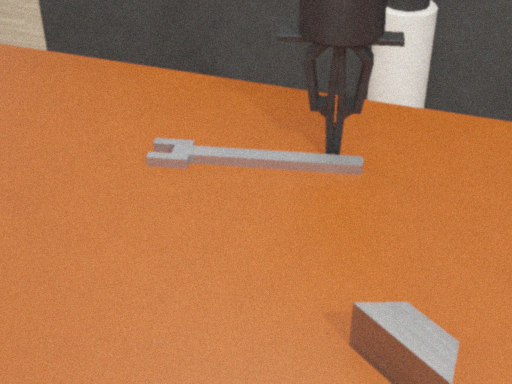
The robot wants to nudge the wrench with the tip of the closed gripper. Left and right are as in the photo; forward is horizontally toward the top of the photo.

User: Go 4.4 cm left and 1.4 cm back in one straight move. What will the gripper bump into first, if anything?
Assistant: The wrench
